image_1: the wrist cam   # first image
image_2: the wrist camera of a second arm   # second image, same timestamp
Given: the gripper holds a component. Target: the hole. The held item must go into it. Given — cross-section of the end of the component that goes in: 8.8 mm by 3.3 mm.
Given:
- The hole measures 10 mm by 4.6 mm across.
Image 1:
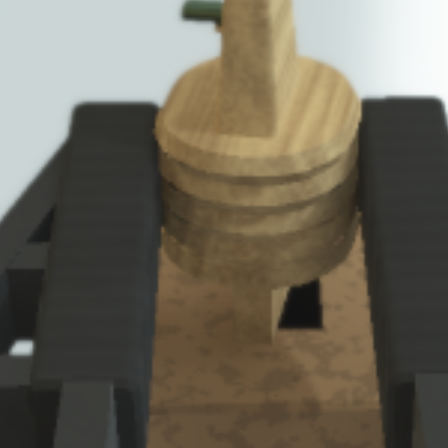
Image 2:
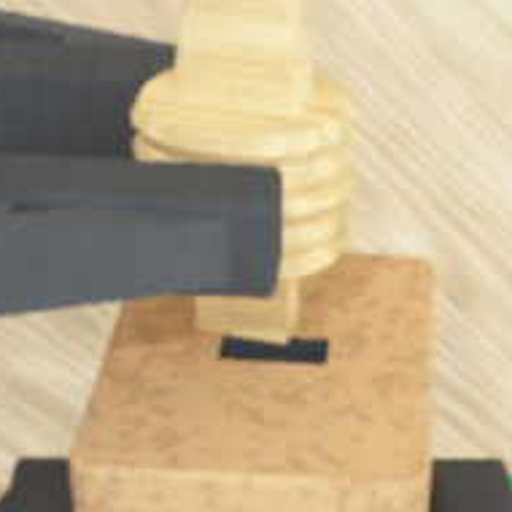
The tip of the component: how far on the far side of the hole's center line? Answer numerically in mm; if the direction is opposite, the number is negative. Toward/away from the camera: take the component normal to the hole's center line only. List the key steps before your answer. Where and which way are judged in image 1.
Image 1: leading end at x=262, y=314, hole at x=296, y=296
Image 2: leading end at x=247, y=328, hole at x=274, y=349
Let g be the gap along the axis, d the offset away from image 1's camera, and s the offset to the right in image 1
s ≈ -3.1 mm
In image 1 it looks -1.6 mm out along the axis: 0.8 g + 0.6 d + 0.01 s = -1.6
In image 2 it looks -2.5 mm across the axis (right is positive): 0.99 d - 0.11 s = -2.5
Solving: g = 0.2 mm, d = -2.9 mm
=> -2.9
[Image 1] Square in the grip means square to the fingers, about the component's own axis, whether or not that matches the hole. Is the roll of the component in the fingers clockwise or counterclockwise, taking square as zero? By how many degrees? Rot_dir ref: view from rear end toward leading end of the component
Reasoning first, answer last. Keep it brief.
Across its leading end, its midline runs from x=245, y=312 to x=280, y=316
Square in the fingers, that would run from x=245, y=314 to x=280, y=314
So it's rolled about 12° clockwise
=> 12° clockwise
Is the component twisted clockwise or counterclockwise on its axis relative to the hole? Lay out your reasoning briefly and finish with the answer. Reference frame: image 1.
Across its leading end, its midline runs from x=245, y=312 to x=280, y=316
Matched to the hole, that would run from x=245, y=314 to x=280, y=314
So it's rolled about 12° clockwise
=> Clockwise
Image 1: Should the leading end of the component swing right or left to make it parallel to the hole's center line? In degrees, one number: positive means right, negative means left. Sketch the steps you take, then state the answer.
Leading end at x=262, y=314
30 mm back along its center line: x=257, y=21
If it were straight, that would be at x=257, y=21
The difference has a component of 0.0 px left
At about 12.31 px/mm, that's 0.0 / 12.31 = 0.0 mm
Its rear end leans asin(0.0 / 30) = 0° that way
=> 0
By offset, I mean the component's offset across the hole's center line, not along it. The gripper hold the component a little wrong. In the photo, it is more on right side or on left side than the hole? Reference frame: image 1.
Left side
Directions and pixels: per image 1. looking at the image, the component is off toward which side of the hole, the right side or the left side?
the left side
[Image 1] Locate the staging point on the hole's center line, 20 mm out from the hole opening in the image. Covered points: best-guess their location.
x=295, y=110
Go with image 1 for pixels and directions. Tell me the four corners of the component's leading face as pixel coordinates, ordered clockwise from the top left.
x=254, y=285, x=288, y=289, x=271, y=344, x=236, y=340
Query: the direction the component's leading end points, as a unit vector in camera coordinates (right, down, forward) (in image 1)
[0.01, 0.84, 0.55]
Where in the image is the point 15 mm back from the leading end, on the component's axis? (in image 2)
x=245, y=178
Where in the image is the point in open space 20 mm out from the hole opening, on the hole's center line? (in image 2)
x=273, y=142
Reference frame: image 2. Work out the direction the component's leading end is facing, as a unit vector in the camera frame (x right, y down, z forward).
[-0.01, 0.79, 0.61]
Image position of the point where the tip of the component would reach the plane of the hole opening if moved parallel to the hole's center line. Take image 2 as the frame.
x=247, y=329
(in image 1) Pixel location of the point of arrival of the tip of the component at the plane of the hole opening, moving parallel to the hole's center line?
x=263, y=315
